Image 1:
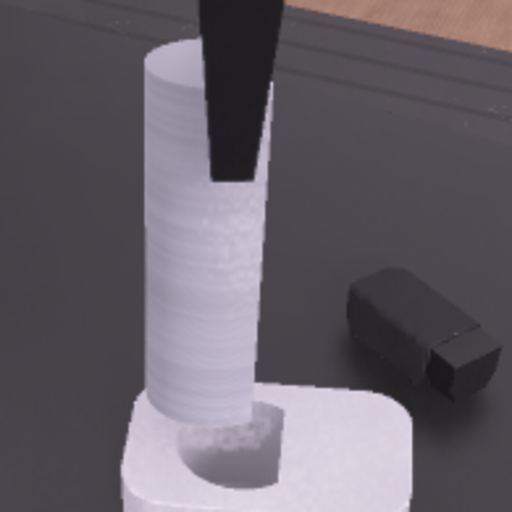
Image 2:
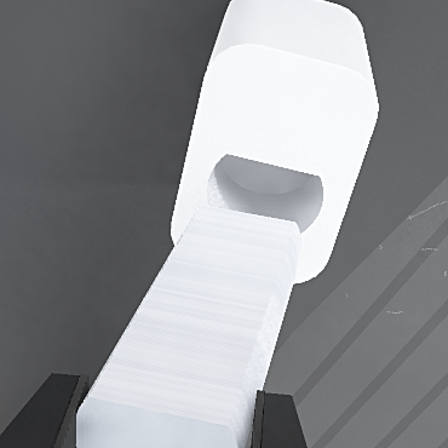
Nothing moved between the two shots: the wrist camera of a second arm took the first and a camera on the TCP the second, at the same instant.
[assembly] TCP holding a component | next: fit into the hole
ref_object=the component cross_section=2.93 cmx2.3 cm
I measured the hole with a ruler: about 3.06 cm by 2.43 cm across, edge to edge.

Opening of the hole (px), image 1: [242, 442]
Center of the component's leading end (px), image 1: [210, 391]
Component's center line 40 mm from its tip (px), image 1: [217, 216]
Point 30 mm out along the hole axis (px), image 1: [247, 335]
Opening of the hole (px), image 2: [265, 194]
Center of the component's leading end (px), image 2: [244, 242]
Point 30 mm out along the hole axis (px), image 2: [258, 260]
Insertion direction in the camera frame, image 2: [0.00, -0.45, 0.89]
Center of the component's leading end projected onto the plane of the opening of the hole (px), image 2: [248, 217]
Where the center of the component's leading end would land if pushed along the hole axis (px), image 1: [210, 432]
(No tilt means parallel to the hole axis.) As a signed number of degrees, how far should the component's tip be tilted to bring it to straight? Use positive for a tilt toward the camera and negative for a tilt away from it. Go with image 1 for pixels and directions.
-9°
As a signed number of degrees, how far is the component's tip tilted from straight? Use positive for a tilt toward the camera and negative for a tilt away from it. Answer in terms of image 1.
+9°
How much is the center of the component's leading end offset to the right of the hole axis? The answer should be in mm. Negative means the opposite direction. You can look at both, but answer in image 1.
-7.7
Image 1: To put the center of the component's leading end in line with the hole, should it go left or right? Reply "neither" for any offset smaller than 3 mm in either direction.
Right
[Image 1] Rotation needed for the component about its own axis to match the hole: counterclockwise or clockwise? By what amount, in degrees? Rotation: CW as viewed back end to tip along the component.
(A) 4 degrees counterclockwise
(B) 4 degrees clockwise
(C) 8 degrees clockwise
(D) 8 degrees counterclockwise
C
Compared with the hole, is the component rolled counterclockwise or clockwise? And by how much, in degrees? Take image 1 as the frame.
Counterclockwise, 8 degrees
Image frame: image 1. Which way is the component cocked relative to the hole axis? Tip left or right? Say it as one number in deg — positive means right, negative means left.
-1
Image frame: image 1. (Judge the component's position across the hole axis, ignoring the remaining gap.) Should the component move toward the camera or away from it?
toward
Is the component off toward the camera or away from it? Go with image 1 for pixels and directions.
away
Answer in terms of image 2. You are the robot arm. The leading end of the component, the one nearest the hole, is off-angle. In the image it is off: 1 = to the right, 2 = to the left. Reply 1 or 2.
1
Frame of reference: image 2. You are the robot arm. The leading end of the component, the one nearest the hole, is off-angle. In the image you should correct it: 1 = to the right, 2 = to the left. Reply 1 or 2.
2
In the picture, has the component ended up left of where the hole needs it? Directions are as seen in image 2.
Yes
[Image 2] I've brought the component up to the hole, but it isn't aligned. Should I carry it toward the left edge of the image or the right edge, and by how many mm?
The right edge, 3.8 mm
